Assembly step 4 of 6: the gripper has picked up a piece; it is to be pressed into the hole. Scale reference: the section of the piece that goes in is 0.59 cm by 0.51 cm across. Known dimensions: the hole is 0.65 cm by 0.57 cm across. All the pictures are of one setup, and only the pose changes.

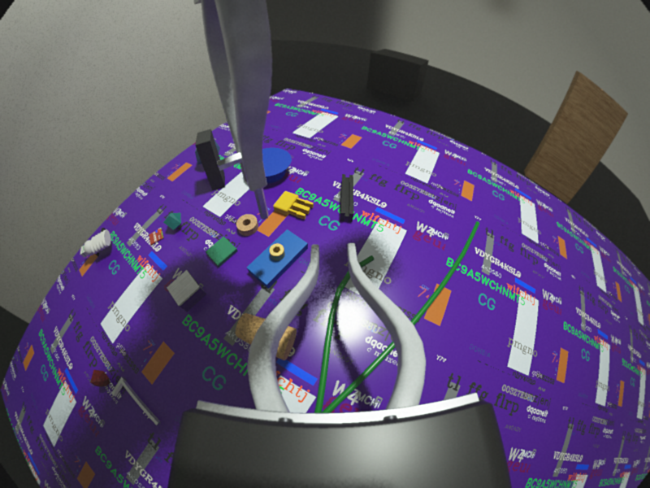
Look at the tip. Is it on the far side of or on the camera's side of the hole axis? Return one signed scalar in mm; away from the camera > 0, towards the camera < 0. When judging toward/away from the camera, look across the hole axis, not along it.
-3
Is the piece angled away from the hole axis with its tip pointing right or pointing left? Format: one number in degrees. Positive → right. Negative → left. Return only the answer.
0
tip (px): (264, 216)
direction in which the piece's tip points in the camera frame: [-0.04, 0.56, 0.83]

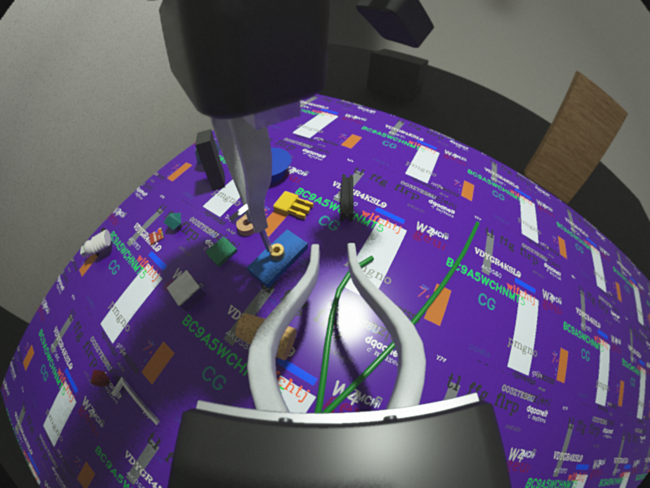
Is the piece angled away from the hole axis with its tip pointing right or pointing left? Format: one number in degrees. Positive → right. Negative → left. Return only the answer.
4
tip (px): (269, 250)
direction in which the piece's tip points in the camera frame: [0.06, 0.62, 0.79]

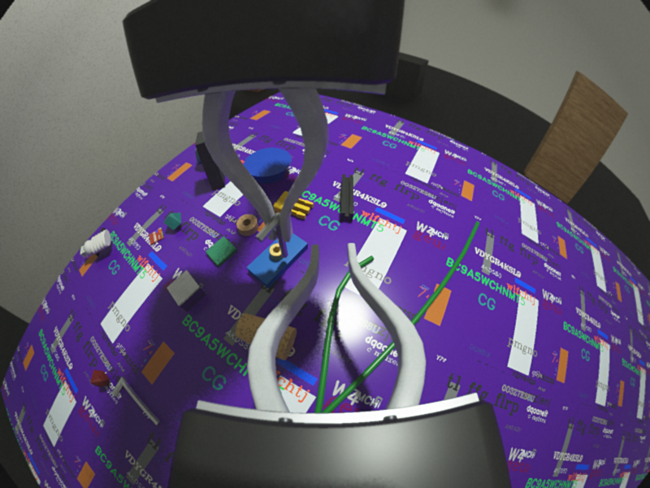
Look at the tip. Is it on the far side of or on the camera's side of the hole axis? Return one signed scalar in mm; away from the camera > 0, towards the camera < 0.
-8
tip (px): (284, 255)
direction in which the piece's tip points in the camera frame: [-0.06, 0.49, 0.87]

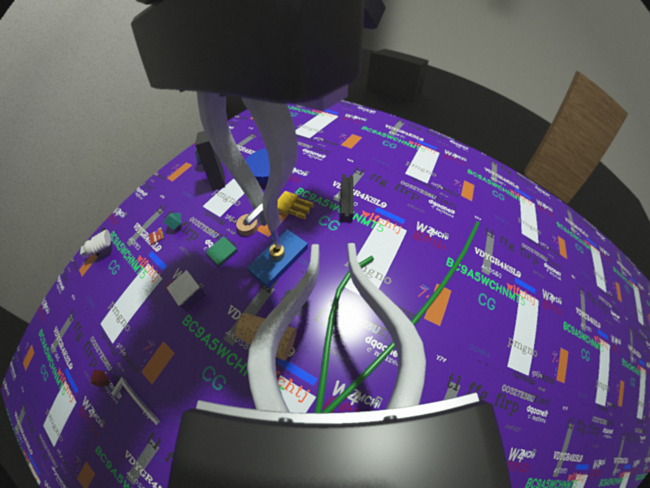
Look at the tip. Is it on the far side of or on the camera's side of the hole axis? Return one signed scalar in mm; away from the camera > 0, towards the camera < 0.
1
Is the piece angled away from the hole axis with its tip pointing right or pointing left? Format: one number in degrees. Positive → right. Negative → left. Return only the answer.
3
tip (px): (278, 246)
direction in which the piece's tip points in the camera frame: [0.01, 0.56, 0.83]

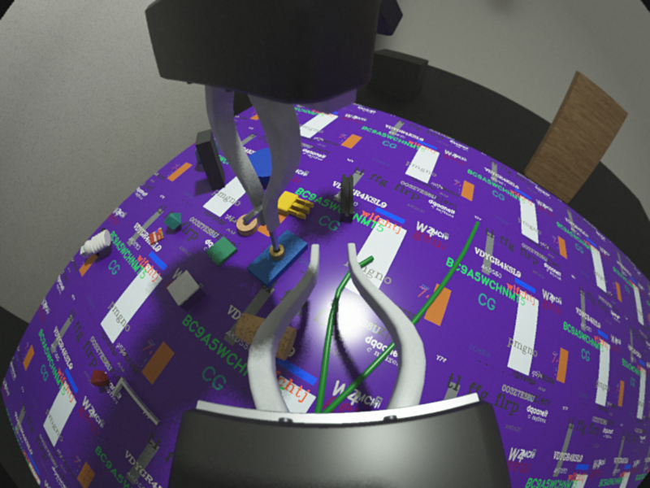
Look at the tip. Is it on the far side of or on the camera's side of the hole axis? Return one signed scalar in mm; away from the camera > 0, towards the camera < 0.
0
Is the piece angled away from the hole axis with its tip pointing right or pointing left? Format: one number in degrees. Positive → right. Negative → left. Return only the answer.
0
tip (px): (276, 247)
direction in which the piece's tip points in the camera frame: [-0.03, 0.57, 0.82]

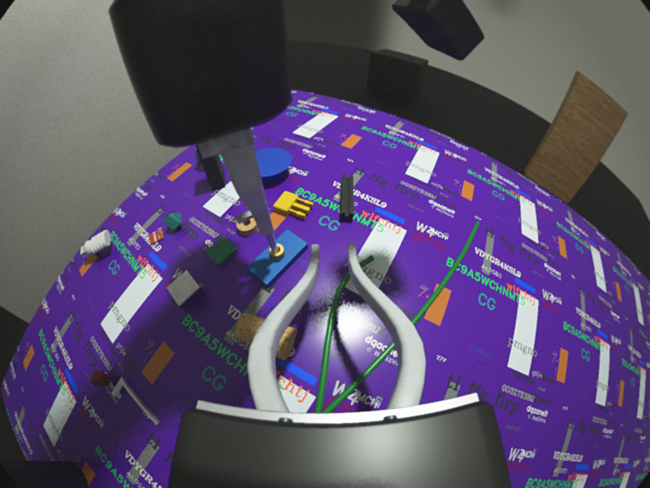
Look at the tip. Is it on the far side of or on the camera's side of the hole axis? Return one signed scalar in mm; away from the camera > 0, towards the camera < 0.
-1
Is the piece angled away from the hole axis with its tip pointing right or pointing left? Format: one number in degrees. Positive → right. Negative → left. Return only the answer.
2
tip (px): (275, 250)
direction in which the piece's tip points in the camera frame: [0.00, 0.56, 0.83]
